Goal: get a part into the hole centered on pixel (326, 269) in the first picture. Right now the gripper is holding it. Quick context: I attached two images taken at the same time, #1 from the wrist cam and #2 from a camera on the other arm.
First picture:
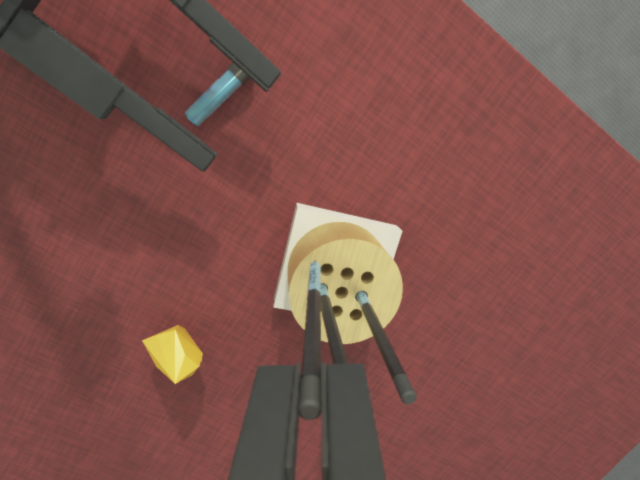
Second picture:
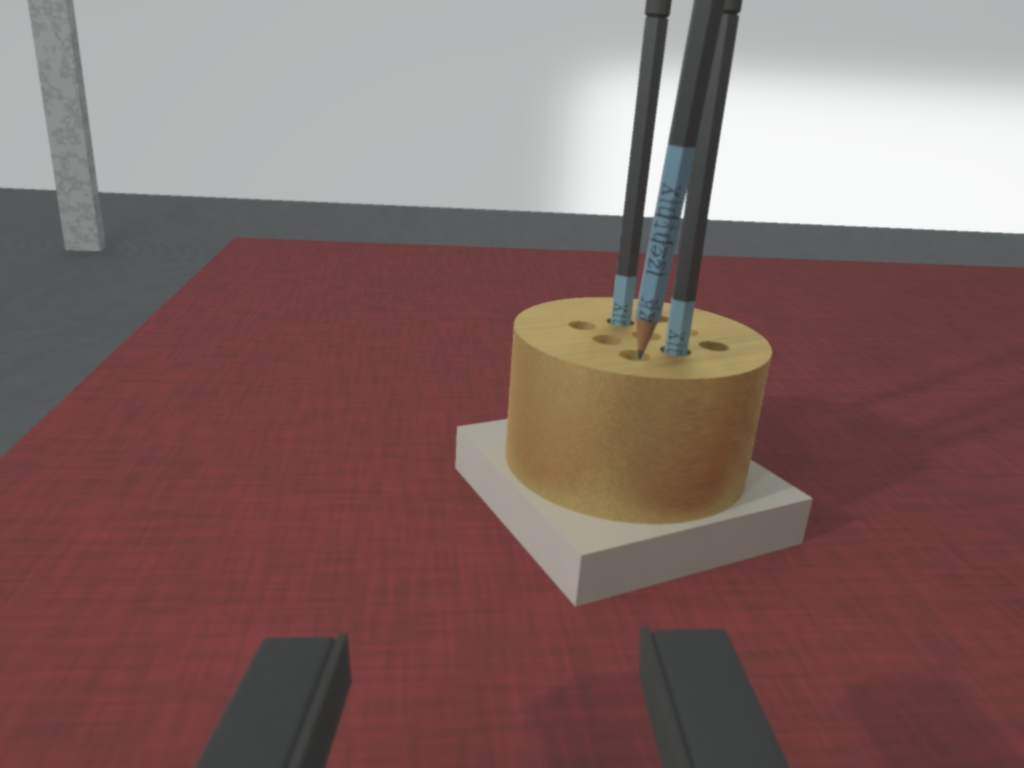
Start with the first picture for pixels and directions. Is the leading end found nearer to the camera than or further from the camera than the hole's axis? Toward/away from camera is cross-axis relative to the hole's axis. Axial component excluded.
Nearer
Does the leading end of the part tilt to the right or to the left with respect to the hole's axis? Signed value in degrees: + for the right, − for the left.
+5
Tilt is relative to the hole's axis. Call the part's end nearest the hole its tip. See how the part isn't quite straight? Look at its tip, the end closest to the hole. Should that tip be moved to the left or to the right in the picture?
Left
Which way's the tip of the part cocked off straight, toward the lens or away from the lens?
Away
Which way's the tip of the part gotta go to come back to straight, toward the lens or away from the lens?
Toward
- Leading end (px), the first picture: (315, 260)
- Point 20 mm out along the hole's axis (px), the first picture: (330, 281)
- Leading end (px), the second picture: (639, 359)
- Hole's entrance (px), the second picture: (635, 355)
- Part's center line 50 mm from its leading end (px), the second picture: (675, 173)
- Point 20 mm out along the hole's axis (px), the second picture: (643, 287)
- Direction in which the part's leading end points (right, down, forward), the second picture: [-0.10, 0.88, 0.46]
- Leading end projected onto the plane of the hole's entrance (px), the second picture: (638, 369)
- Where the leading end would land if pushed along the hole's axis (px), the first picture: (314, 258)
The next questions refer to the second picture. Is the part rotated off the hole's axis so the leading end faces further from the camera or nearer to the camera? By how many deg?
Further, 5°
